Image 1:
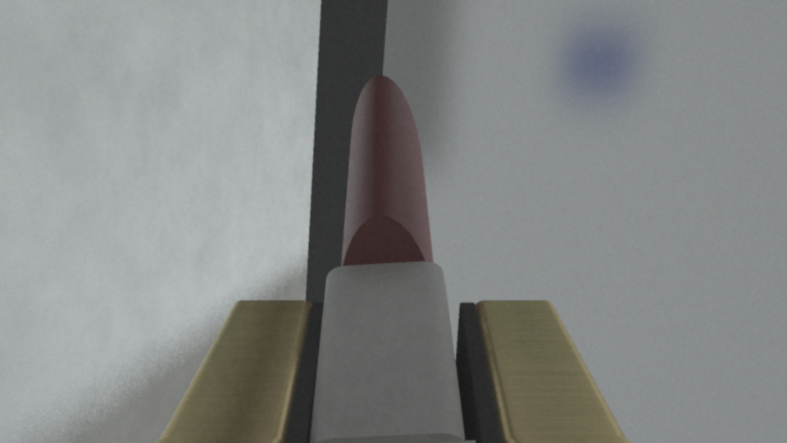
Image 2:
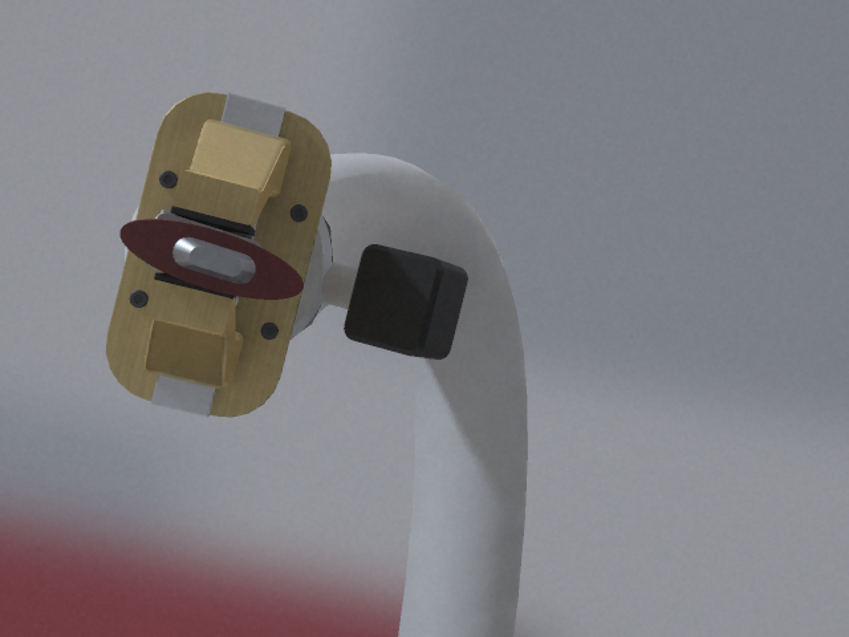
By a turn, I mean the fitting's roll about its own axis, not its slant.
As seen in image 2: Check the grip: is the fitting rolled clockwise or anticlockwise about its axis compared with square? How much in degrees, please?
Clockwise, 3 degrees
